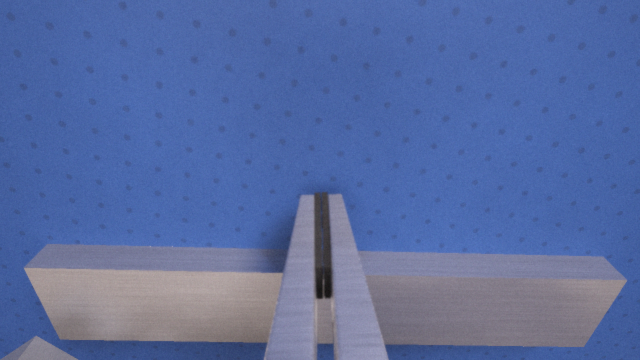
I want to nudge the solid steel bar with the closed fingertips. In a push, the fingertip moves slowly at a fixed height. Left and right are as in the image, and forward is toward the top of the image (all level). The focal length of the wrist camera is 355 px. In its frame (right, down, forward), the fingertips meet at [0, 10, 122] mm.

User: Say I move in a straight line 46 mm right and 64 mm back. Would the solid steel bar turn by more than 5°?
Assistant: Yes

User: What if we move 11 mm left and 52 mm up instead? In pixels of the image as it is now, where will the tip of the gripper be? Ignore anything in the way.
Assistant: [273, 345]
